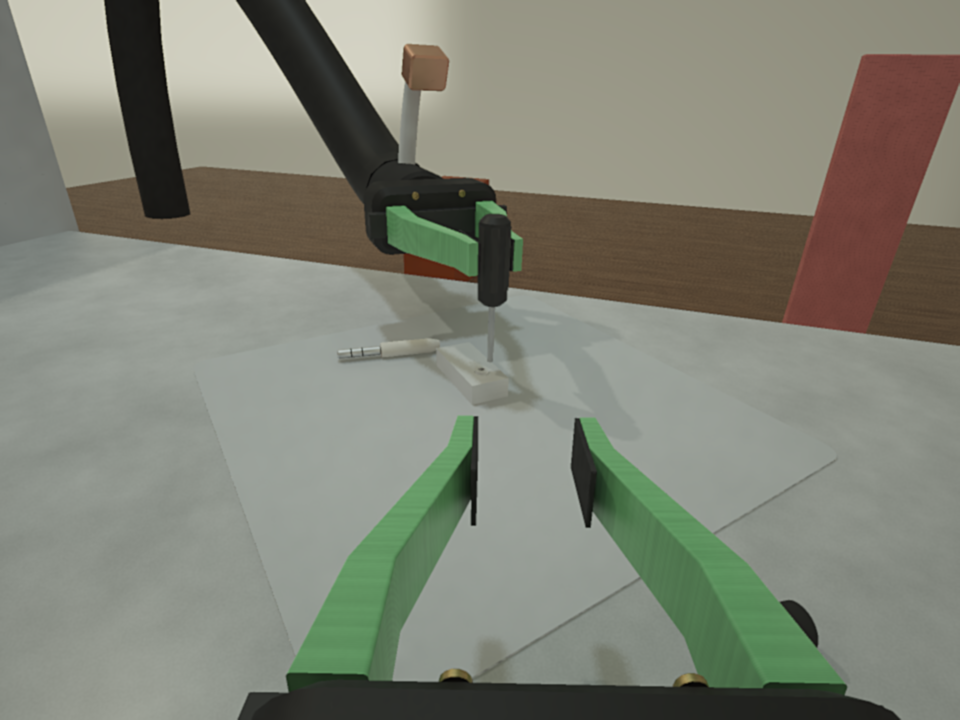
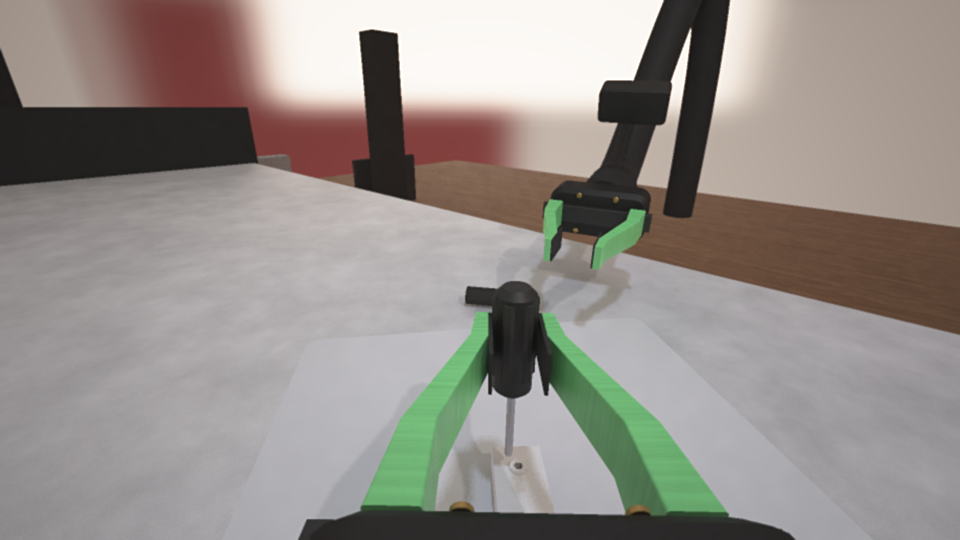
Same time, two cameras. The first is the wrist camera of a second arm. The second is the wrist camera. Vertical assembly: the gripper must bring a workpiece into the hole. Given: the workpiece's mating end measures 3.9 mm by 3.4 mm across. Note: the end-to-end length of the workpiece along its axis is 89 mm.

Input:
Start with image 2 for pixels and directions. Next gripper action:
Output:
Turn the workpiece 3° counterclockwise, as seen from its back end. Shift the workpiece 5 mm right and 1 mm to the near side. Then guide it straight in.
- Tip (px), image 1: [490, 361]
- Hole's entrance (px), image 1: [481, 369]
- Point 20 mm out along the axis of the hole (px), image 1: [482, 340]
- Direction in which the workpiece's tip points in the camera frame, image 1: [-0.02, 0.89, 0.45]
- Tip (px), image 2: [508, 454]
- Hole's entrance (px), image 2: [518, 465]
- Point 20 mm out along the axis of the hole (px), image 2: [520, 433]
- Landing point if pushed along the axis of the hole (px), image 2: [508, 462]
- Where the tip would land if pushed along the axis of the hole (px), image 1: [489, 369]
